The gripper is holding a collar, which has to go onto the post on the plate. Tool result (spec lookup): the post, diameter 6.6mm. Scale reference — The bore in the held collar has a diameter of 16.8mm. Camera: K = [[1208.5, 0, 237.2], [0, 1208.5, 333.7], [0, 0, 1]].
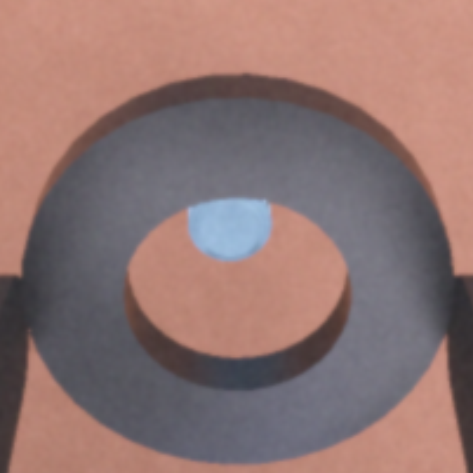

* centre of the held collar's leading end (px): (237, 268)
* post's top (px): (230, 230)
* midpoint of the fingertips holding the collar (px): (237, 306)
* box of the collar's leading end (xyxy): [30, 72, 445, 429]
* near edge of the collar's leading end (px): (231, 72)
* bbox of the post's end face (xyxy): [200, 203, 259, 256]
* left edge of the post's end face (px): (200, 231)
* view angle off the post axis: 27.2°
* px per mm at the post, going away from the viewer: 11.4
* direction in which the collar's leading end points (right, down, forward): [0.00, -0.57, 0.82]
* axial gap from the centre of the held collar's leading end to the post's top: 3.3 mm
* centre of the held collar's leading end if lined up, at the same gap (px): (230, 250)
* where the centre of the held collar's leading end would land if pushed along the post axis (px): (236, 248)

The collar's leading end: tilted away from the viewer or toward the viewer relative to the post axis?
toward

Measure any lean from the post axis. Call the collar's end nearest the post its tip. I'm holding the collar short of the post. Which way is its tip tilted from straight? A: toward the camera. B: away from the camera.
A

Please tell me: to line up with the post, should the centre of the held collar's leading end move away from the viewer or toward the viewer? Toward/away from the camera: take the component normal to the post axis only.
toward

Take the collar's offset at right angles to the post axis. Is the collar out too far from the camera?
Yes

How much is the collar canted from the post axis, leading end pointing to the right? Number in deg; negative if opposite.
+1.1
